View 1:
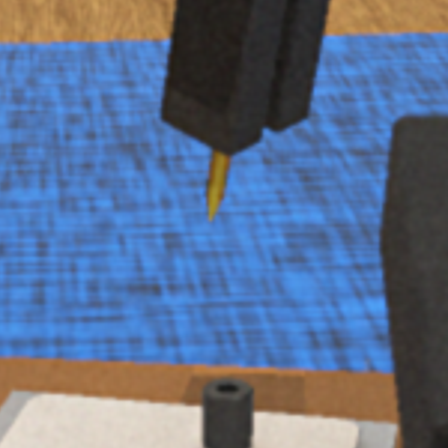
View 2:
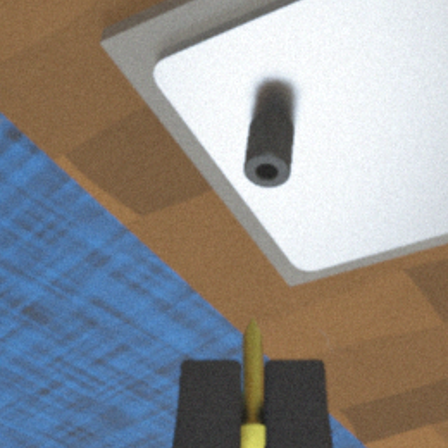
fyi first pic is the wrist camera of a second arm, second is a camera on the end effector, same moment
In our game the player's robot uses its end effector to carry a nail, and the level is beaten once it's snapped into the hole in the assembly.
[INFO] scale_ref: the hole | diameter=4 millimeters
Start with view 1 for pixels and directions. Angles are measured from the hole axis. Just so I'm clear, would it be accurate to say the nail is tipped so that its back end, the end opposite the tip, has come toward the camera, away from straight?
Yes
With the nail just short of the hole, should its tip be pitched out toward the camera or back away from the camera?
Out toward the camera
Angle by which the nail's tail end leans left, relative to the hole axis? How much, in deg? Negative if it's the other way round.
-8
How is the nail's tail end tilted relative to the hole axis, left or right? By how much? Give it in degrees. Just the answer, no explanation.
8 deg right
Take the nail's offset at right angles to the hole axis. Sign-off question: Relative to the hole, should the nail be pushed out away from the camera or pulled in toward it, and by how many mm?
In toward the camera, 2.5 mm
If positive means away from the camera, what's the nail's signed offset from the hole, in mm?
+2.5 mm
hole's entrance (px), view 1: x=227, y=387
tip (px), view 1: x=210, y=219
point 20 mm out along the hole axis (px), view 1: x=228, y=284
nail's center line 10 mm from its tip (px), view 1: x=218, y=171
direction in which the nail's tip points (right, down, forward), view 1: [-0.12, 0.83, 0.54]
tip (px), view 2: x=252, y=318
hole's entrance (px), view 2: x=266, y=172
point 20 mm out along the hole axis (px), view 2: x=257, y=254
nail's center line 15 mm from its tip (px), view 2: x=252, y=376
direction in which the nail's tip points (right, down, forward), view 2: [0.00, -0.71, 0.71]
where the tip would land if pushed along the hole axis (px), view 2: x=267, y=187
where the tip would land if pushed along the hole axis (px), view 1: x=210, y=381
